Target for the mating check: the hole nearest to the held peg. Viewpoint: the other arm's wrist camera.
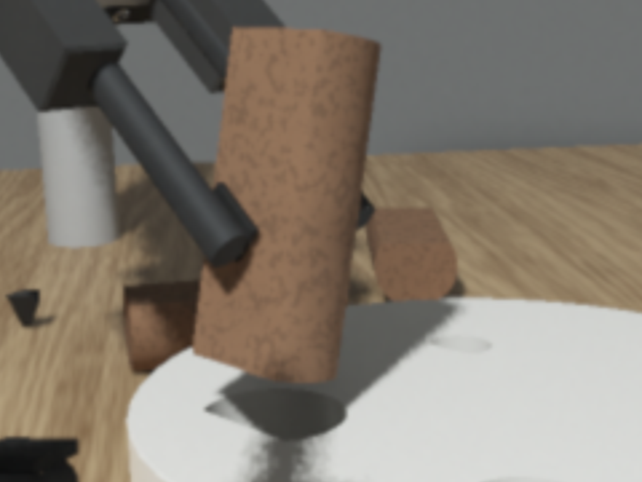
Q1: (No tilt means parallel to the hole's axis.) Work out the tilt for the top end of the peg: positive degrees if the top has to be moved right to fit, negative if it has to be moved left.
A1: -9.0°

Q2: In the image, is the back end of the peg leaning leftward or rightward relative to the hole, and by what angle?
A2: Rightward, 9.0°

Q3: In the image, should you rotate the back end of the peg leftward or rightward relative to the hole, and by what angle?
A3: Leftward, 9.0°

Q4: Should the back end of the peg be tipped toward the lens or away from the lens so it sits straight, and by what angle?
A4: Toward the lens, 8.3°

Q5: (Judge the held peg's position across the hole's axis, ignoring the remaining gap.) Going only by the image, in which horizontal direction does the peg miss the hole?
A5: Leftward

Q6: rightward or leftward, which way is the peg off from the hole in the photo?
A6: leftward

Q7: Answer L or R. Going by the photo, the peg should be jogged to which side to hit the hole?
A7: R
